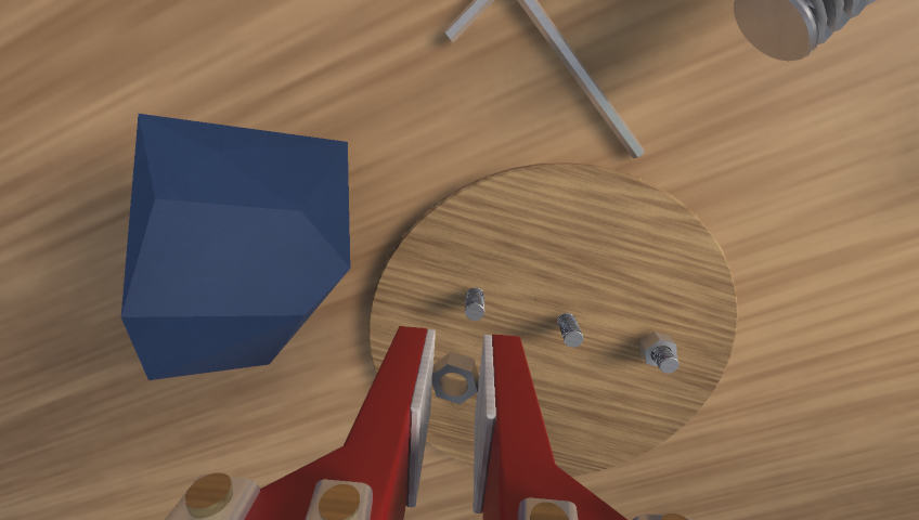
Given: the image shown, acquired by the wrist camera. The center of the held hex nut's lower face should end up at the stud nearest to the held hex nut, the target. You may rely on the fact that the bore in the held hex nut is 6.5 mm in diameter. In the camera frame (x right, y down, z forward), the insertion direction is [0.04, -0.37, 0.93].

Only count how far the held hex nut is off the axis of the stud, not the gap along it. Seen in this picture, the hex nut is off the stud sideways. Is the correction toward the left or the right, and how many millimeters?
Toward the right, 3.9 mm
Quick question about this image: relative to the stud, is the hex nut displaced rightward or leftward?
It's displaced leftward.
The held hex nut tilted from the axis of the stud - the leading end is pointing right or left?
Right
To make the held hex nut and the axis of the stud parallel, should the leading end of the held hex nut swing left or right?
Left
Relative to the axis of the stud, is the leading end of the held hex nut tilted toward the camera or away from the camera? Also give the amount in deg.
0 degrees
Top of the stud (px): [474, 312]
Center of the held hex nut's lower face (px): [457, 370]
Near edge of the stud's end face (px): [475, 303]
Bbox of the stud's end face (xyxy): [465, 303, 484, 321]
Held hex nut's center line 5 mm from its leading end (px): [453, 384]
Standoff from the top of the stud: 26.7 mm
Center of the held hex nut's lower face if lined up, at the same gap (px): [473, 369]
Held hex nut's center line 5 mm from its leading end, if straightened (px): [456, 384]
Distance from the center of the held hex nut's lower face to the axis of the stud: 3.9 mm
